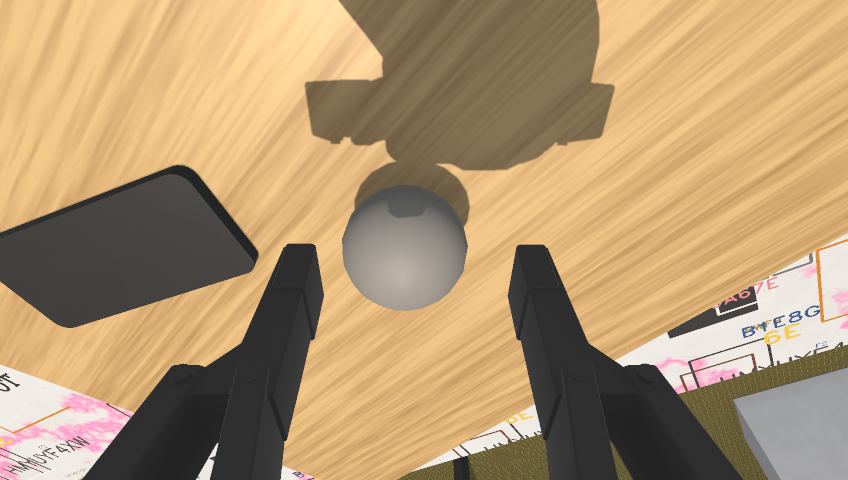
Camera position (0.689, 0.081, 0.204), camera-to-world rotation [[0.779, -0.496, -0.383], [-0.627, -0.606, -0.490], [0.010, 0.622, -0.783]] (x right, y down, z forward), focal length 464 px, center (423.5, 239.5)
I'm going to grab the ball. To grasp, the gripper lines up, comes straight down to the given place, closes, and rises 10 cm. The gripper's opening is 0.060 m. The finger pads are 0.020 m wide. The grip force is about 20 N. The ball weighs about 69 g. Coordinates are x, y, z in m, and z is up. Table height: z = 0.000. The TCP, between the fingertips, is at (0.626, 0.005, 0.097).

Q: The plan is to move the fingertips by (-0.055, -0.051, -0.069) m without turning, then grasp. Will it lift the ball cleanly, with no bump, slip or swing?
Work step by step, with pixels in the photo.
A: Open fingertips: (341, 286) and (454, 286)
Their height above the table: 0.027 m
Way in: clear.
The fingers overlap it by 0.027 m from their tips.
They only catch its edge, so the first finger pushes it aside.
Answer: No

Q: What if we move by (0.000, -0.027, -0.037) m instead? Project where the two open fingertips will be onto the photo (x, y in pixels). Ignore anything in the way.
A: (385, 247) and (532, 248)

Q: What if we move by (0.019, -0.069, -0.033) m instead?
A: (482, 291) and (622, 291)

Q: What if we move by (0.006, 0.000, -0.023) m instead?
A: (344, 216) and (516, 217)

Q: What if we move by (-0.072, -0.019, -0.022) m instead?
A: (245, 341) and (384, 341)
